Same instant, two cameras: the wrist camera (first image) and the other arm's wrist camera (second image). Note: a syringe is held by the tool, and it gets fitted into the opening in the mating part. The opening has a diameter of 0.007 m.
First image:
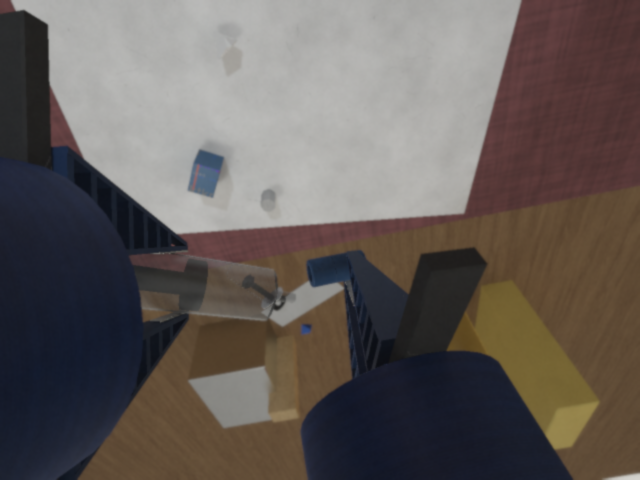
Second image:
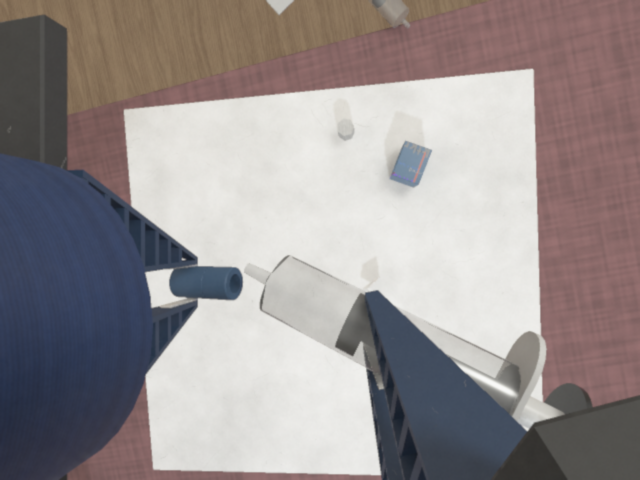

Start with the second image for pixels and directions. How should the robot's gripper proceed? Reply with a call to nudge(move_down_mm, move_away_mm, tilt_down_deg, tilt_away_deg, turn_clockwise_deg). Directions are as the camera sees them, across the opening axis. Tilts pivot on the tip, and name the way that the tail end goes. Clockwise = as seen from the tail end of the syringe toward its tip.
nudge(5.5, 6.5, -23, -7, 0)
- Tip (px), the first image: (294, 298)
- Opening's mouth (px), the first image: (309, 273)
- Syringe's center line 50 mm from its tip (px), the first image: (165, 281)
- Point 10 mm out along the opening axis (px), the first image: (286, 278)
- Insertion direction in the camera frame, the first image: [0.95, -0.17, 0.24]
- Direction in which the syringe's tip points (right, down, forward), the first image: [0.87, 0.19, 0.45]
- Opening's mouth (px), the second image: (235, 283)
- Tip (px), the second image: (247, 267)
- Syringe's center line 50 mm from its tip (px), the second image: (385, 338)
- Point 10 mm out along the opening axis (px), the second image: (260, 284)
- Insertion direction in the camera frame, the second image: [-0.95, 0.00, 0.32]
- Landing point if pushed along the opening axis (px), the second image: (225, 267)
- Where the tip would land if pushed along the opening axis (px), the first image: (313, 293)
